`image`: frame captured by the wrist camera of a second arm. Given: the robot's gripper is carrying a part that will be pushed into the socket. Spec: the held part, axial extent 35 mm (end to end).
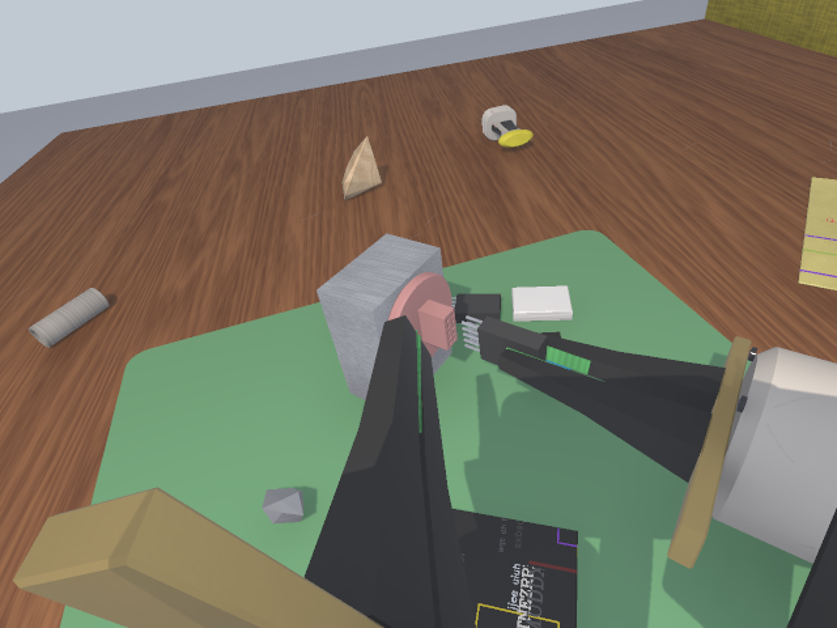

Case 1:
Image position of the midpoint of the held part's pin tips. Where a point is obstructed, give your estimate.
(465, 331)

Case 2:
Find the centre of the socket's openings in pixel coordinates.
(450, 329)

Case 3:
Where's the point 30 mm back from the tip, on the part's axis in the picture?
(531, 354)

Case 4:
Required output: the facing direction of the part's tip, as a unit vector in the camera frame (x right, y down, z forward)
[-0.81, -0.30, 0.51]

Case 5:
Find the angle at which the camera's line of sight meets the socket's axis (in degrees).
63.9 degrees

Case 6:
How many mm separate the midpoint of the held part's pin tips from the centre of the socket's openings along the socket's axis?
10.3 mm

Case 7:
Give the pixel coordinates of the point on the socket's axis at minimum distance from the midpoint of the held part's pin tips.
(470, 336)

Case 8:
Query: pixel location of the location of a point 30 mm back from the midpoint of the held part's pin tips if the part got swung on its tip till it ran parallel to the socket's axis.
(531, 354)

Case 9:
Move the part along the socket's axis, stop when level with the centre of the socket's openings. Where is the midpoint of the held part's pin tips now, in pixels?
(445, 324)

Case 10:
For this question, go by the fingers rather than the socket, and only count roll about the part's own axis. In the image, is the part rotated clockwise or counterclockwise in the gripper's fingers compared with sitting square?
counterclockwise

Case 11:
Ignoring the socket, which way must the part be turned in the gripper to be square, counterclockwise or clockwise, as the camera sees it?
It must be turned clockwise in the gripper.

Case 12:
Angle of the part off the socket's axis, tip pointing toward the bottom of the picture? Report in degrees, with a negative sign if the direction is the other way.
0.0

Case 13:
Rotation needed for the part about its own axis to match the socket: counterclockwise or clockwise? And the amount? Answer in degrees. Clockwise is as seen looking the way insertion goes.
Clockwise, 3.8 degrees

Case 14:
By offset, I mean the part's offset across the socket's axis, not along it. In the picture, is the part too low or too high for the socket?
It's too high in the picture.

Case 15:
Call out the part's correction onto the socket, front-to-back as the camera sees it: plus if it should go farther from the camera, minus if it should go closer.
+6.8 mm
